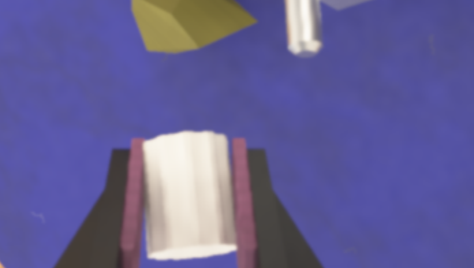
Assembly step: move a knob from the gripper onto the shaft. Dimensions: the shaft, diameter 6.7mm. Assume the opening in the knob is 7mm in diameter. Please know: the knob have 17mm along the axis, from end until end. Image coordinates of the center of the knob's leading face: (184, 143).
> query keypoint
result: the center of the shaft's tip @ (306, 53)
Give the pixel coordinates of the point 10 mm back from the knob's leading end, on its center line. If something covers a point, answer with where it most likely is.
(189, 205)
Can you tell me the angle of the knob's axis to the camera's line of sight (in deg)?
76
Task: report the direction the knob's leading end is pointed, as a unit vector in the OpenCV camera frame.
[-0.09, -0.88, 0.47]
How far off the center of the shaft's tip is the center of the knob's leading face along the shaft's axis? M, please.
0.0187 m
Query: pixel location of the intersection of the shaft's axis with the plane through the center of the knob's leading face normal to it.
(314, 154)
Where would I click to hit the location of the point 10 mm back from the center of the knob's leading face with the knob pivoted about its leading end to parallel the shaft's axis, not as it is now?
(184, 205)
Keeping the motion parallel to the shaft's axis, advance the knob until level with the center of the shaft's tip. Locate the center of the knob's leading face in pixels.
(184, 39)
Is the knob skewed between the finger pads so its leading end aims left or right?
left
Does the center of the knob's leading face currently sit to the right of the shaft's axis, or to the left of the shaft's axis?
left
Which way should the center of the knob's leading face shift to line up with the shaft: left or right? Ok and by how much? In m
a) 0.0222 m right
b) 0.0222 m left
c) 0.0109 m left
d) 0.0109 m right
a
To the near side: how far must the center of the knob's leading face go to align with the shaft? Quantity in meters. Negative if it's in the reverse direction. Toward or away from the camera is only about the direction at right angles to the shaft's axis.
-0.0092
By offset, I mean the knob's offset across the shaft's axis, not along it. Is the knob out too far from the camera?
No
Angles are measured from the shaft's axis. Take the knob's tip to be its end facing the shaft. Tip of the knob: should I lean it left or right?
Right.
